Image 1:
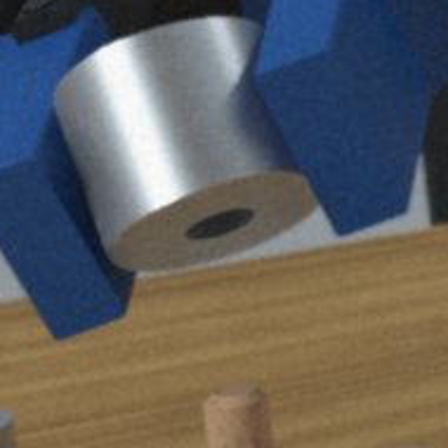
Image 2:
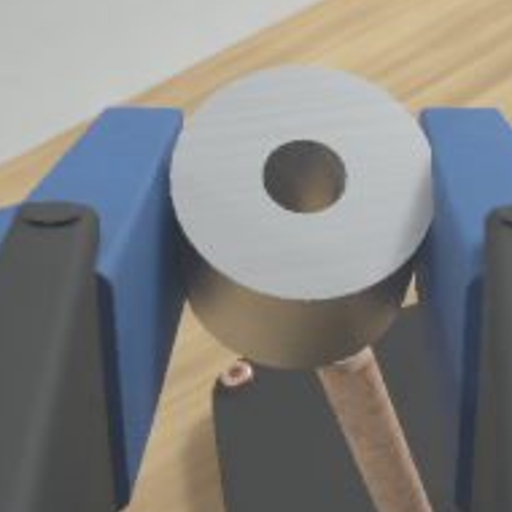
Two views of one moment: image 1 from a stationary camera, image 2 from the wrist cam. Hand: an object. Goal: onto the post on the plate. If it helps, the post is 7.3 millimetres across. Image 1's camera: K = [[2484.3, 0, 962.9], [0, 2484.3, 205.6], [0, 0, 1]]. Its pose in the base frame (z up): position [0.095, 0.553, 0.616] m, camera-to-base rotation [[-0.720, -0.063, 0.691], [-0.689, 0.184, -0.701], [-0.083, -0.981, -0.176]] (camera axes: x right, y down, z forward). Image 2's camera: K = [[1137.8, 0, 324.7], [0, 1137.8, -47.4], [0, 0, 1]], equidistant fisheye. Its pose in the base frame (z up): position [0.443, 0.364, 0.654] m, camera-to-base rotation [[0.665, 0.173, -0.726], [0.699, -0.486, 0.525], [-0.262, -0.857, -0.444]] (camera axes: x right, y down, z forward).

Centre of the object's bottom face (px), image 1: [220, 224]
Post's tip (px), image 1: [233, 391]
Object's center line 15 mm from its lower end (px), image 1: [178, 110]
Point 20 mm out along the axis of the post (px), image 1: [210, 222]
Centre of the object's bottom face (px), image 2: [295, 261]
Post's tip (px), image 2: [339, 348]
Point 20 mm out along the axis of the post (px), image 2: [294, 234]
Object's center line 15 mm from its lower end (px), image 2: [301, 200]
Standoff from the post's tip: 19 mm
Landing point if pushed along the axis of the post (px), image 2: [338, 370]
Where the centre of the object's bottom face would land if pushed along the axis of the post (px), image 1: [242, 383]

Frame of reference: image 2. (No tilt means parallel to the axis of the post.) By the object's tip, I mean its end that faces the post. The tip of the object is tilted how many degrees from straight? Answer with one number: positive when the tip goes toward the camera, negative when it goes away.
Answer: -28°

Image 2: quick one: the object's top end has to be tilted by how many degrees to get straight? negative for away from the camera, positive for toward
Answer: -28°

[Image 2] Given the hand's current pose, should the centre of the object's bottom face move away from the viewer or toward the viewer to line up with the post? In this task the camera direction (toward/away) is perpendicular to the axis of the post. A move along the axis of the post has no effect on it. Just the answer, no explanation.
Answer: Away

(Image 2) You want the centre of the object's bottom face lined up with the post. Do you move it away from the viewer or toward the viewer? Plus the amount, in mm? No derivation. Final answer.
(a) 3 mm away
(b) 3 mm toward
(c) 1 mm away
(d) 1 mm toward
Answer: a

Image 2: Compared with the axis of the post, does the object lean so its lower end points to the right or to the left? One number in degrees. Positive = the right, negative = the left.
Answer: -11

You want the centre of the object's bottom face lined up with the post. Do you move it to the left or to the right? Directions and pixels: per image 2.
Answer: Right

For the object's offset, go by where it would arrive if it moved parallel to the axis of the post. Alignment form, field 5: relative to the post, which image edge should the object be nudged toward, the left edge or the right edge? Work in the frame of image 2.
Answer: Right edge

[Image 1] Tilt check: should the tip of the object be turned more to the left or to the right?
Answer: left

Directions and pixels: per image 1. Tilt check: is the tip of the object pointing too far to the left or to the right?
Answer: right
